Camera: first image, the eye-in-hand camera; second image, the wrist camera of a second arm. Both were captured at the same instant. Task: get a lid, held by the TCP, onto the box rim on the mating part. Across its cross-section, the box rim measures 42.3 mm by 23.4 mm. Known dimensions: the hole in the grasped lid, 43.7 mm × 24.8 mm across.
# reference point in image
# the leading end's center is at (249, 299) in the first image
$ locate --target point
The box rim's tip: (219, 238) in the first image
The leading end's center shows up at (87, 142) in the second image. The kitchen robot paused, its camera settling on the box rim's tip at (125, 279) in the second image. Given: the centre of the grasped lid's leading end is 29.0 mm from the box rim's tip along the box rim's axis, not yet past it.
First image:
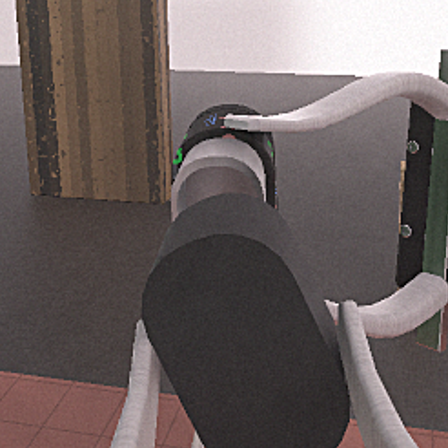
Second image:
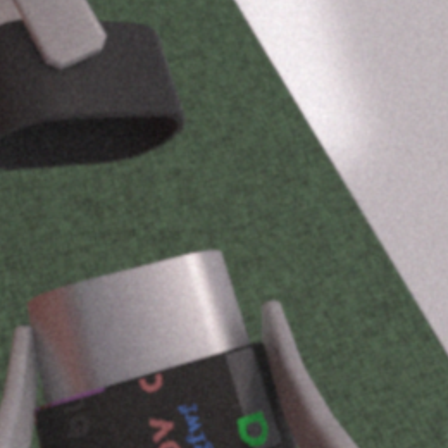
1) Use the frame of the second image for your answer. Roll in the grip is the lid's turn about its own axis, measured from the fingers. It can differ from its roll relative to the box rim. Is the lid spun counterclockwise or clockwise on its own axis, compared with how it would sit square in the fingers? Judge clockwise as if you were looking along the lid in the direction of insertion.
counterclockwise

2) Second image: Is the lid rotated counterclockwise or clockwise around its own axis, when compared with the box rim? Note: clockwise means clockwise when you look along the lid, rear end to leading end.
counterclockwise

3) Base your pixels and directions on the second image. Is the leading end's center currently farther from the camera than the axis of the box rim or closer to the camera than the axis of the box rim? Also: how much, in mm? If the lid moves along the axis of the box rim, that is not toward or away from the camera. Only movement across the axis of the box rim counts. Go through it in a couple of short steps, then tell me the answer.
The second image: leading end at (87, 142), box rim at (125, 279)
The first image: leading end at (249, 299), box rim at (219, 238)
Let g be the gap along the axis, d the offset away from the second image's camera, and s the offset to the right in the second image
s ≈ -0.8 mm
In the second image it looks 29.9 mm out along the axis: 0.99 g - 0.14 d = 29.9
In the first image it looks 8.6 mm across the axis (right is positive): -1.0 d - 0.1 s = 8.6
Solving: g = 29.0 mm, d = -8.5 mm
Answer: closer, 8.5 mm
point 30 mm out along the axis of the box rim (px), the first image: (209, 293)
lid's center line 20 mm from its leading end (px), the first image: (246, 351)
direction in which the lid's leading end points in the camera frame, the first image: [0.03, -0.12, 0.99]
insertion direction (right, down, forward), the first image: [0.03, -0.12, 0.99]
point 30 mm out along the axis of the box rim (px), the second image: (93, 149)
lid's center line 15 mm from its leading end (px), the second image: (72, 82)
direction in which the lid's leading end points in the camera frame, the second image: [0.26, 0.88, -0.40]
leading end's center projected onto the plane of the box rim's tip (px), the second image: (120, 274)
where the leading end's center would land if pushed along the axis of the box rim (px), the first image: (253, 244)

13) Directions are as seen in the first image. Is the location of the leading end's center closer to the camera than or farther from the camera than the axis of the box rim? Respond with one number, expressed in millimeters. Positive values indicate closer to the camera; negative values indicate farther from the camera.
-0.5
